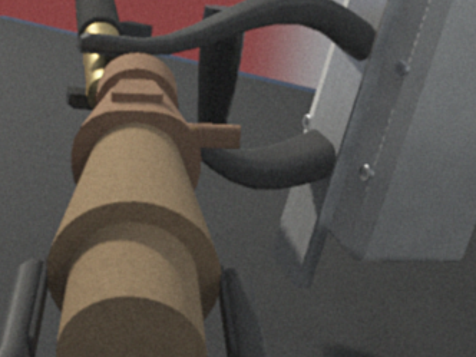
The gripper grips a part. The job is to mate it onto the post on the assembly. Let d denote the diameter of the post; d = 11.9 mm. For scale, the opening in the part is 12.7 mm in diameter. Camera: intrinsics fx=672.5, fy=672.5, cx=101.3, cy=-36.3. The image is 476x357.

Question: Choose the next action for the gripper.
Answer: Swing the part's tail end 7° to the right, pivoting on its leading end. Shift the part 7.2 mm to the left and 1.7 mm away from the viewer. Then slide it straight on.
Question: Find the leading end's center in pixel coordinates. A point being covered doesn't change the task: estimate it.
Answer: (137, 89)
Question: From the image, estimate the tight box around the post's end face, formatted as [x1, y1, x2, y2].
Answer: [94, 84, 126, 112]
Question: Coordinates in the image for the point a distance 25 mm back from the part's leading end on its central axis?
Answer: (136, 140)
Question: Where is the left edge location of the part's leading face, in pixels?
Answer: (99, 94)
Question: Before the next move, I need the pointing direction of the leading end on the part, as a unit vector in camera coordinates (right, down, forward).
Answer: [0.06, -0.27, 0.96]
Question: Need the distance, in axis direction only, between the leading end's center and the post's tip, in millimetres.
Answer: 1.3
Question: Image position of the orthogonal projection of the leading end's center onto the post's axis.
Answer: (110, 100)
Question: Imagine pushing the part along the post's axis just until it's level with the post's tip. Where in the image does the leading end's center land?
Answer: (136, 86)
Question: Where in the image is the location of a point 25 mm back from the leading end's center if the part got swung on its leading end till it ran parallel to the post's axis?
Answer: (150, 140)
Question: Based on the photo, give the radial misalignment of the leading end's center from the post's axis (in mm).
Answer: 7.4
